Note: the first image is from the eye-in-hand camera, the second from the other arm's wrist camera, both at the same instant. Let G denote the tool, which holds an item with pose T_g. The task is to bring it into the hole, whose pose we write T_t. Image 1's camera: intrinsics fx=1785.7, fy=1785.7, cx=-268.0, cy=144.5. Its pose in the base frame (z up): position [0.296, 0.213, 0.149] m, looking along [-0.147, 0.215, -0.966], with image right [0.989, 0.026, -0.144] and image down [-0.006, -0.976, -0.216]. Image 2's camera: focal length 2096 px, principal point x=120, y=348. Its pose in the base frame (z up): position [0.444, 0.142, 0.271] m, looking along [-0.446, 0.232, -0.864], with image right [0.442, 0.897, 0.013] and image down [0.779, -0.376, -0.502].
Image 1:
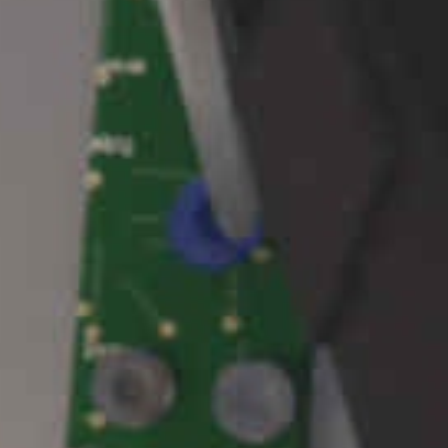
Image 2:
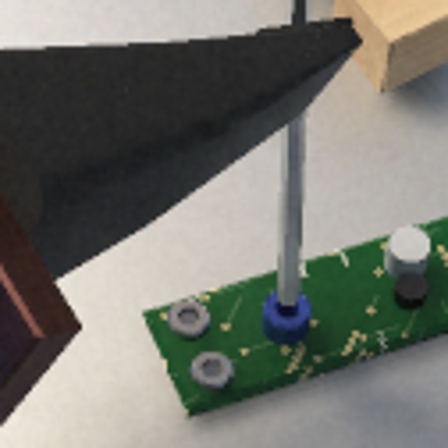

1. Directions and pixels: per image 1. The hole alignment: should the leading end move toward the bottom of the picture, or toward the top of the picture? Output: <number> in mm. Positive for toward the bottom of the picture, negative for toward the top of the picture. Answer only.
-1.0
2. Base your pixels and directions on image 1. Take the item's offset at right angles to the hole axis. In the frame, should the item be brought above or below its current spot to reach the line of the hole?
Above
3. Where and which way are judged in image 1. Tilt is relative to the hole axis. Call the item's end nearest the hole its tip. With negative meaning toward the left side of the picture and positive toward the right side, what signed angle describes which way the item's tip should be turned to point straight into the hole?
-9°
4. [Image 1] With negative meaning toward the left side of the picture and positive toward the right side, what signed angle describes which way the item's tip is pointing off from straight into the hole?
+9°
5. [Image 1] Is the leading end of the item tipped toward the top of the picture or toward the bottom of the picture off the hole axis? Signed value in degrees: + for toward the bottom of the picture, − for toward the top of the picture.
1
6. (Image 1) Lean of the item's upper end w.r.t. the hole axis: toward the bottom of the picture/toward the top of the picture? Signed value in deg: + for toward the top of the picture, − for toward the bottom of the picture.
1
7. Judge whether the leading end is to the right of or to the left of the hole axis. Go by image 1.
Right
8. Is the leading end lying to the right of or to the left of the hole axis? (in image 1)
Right
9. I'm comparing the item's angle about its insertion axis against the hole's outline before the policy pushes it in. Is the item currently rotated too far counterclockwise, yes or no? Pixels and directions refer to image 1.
Yes.
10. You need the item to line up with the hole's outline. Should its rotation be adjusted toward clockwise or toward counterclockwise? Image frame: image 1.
It should be adjusted toward clockwise.
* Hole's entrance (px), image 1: x=217, y=218
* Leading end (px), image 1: x=238, y=219
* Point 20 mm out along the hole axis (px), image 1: x=252, y=166
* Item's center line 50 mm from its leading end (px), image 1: x=199, y=24
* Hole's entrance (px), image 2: x=287, y=307
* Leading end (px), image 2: x=288, y=298
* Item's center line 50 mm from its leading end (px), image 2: x=297, y=42
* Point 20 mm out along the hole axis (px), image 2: x=299, y=233
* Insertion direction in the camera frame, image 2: [-0.01, 0.50, 0.86]
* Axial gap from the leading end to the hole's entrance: 4.7 mm
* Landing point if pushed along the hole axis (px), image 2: x=285, y=315
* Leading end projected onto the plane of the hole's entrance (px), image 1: x=230, y=230
